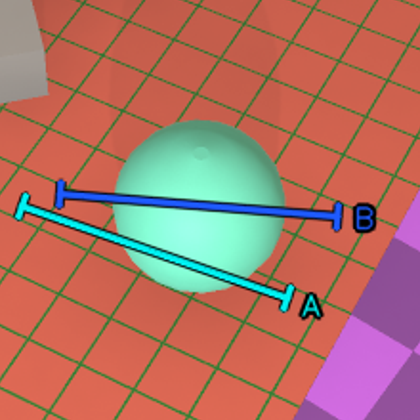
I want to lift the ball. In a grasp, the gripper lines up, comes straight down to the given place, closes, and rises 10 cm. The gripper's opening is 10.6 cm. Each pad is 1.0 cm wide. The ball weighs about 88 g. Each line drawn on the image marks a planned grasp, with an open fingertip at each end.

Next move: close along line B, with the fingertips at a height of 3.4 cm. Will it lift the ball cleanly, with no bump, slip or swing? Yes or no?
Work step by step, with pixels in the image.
Open fingertips: [60, 194] and [337, 216]
Way in: clear.
The fingers overlap it by 3.2 cm from their tips.
Width at the pads: 6.4 cm
Once gripped, the pads press on it about 5° from head-on.
Weight: about 88 g
Center of mass: [199, 206], 0.2 cm horizontally from the middle of where it's gripped
The pads can hold that.
Answer: Yes
